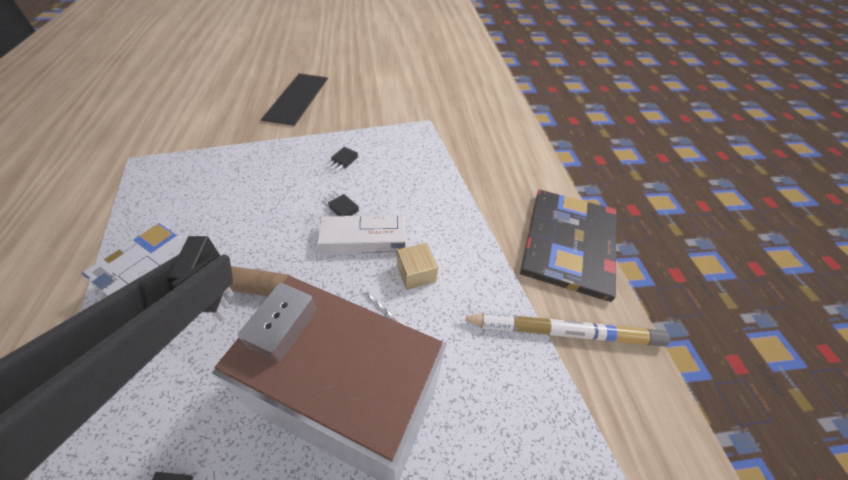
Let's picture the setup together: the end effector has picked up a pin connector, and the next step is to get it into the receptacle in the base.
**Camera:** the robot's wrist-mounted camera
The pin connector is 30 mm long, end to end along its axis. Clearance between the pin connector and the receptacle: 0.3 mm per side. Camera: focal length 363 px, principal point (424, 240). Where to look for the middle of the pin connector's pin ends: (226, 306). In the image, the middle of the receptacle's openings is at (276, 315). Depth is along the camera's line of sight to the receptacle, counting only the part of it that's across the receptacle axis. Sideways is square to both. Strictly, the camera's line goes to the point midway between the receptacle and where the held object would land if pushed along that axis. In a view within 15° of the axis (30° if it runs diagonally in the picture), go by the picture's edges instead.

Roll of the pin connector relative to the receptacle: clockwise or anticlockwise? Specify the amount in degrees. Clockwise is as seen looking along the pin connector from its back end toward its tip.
25° anticlockwise

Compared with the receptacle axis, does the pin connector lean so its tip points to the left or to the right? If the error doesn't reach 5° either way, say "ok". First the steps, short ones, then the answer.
Tip at (226, 306)
30 mm back along its center line: (188, 256)
If it were straight, that would be at (190, 257)
The difference has a component of 0.9 px to the left
At about 3.84 px/mm, that's 0.9 / 3.84 = 0.2 mm
Its back end leans asin(0.2 / 30) = 0° that way
So: ok
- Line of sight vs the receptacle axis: 33°
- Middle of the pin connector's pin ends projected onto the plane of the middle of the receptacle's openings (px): (239, 324)
